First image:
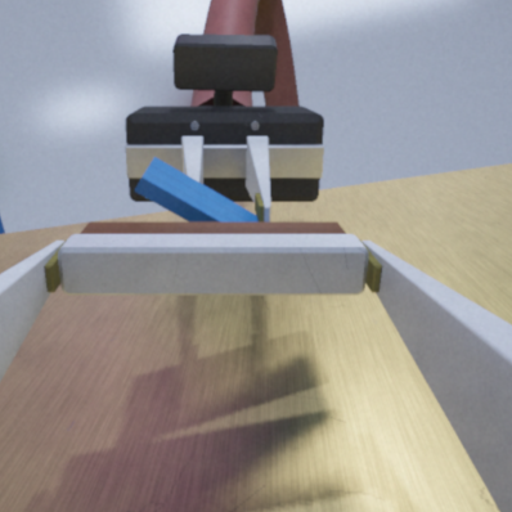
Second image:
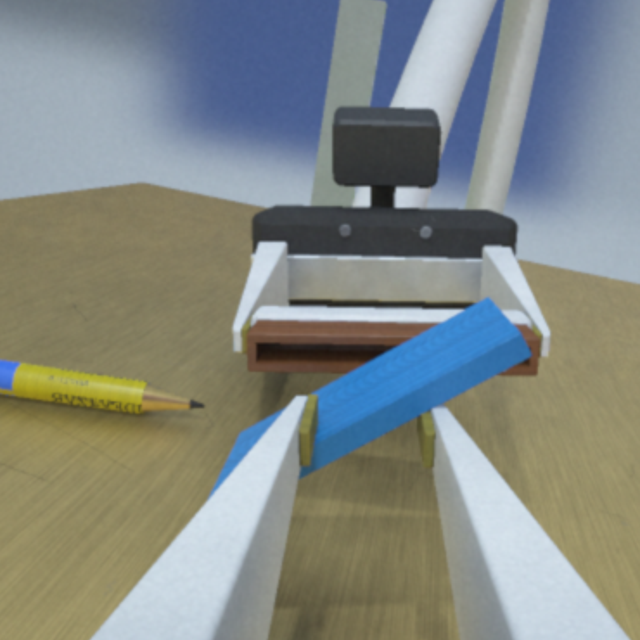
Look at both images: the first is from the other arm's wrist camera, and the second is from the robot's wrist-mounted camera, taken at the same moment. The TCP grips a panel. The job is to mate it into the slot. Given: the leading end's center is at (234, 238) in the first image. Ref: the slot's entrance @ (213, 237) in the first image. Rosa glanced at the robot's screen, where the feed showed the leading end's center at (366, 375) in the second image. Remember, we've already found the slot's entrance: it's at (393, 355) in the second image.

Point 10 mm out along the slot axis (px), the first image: (213, 227)
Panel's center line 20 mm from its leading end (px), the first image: (232, 220)
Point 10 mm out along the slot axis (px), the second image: (395, 366)
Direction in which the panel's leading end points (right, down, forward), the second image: [-0.02, -0.30, 0.95]
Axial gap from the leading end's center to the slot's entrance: 7.6 mm
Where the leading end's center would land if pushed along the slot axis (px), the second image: (366, 366)
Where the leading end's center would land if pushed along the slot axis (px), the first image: (235, 247)
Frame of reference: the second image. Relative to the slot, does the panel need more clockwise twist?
Yes.
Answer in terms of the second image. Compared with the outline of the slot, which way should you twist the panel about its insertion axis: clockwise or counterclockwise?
Twist it clockwise.
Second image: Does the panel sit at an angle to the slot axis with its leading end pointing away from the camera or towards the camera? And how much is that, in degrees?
0°
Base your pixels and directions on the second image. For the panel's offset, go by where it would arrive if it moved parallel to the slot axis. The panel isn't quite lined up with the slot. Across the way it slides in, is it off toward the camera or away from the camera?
away
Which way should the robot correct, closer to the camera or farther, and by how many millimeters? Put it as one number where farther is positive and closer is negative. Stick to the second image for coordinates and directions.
-2.5 mm
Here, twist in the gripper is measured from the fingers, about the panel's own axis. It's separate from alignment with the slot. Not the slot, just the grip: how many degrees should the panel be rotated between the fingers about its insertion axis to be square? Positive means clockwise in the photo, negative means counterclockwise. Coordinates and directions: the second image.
31°
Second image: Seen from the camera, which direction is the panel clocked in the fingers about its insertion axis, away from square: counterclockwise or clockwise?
counterclockwise
